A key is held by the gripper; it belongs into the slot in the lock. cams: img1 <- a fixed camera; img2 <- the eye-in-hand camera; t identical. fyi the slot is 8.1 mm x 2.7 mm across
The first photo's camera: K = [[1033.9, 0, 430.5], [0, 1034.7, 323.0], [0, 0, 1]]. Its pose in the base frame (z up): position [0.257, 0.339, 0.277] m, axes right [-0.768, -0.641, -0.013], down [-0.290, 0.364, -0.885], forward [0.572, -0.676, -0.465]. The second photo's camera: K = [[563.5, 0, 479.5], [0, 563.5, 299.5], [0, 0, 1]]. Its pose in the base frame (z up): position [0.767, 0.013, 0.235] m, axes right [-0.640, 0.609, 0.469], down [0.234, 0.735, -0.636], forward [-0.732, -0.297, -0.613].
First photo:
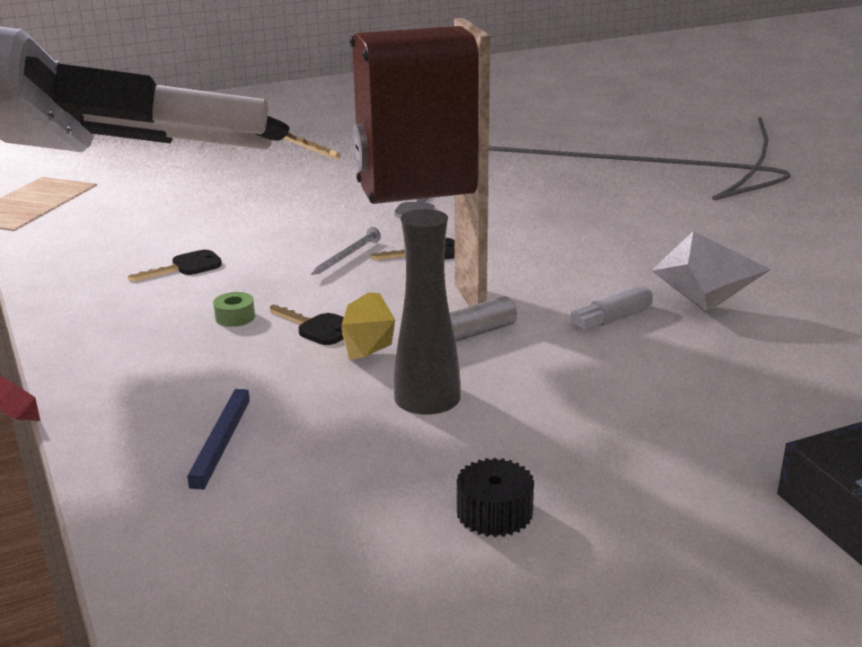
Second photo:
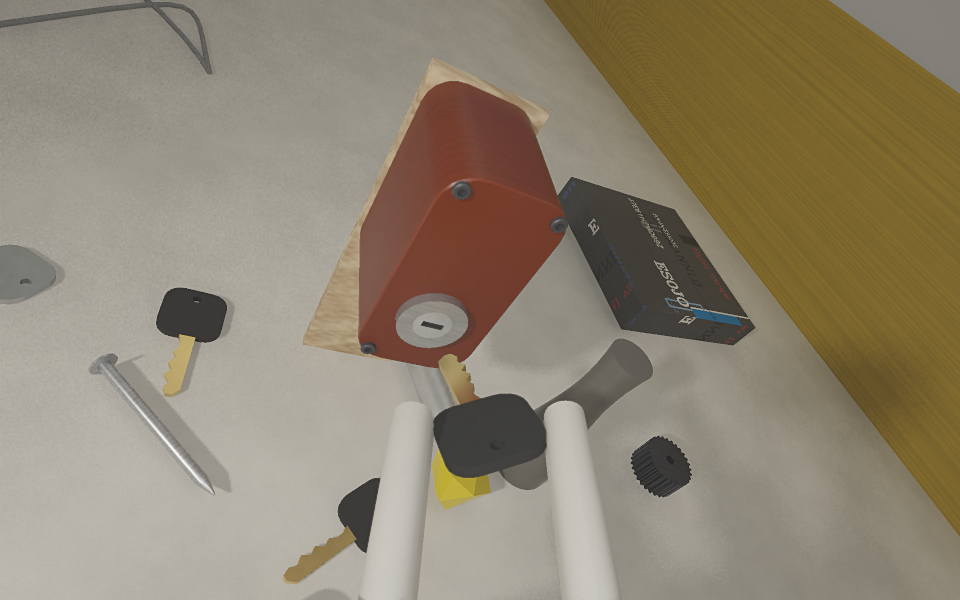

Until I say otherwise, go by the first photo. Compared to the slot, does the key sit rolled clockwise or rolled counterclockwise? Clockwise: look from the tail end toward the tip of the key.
Counterclockwise
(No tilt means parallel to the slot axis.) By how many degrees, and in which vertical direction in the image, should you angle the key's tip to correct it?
27° up
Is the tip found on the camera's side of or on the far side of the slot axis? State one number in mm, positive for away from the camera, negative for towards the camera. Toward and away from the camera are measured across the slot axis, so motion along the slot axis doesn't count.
-4.9
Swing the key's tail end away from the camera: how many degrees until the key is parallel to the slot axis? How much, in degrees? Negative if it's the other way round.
7
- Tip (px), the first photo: (339, 156)
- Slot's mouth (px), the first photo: (357, 147)
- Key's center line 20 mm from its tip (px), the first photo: (305, 142)
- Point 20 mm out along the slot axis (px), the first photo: (320, 151)
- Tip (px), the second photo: (447, 357)
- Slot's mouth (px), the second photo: (432, 325)
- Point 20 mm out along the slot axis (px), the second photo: (436, 372)
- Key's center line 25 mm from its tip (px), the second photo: (467, 394)
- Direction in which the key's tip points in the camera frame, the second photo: [-0.29, -0.35, 0.89]
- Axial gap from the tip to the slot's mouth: 10.9 mm
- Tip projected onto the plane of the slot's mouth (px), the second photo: (445, 332)
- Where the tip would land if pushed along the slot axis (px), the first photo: (359, 154)
